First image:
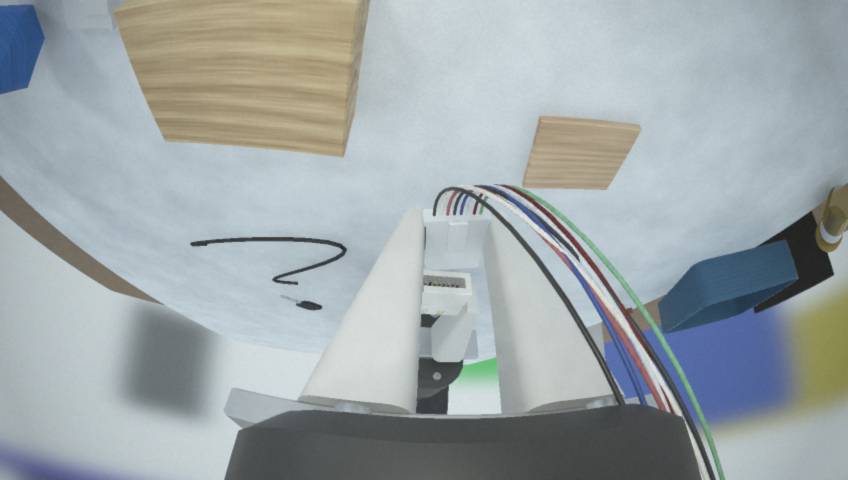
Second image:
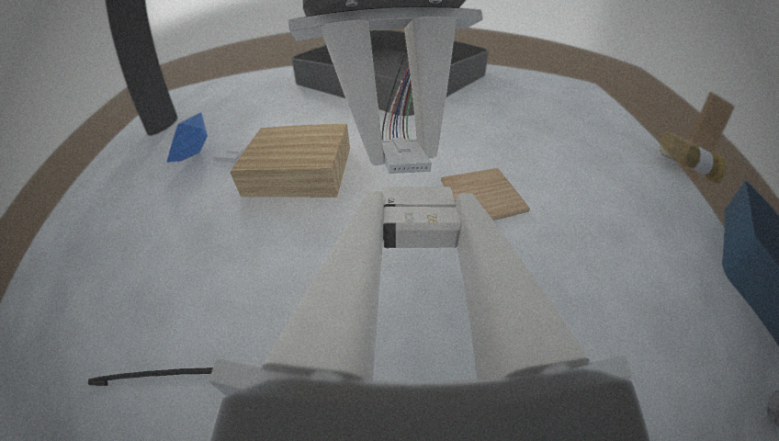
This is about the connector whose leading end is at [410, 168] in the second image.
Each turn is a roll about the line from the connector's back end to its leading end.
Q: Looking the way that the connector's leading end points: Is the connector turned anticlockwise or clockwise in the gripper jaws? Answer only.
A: anticlockwise
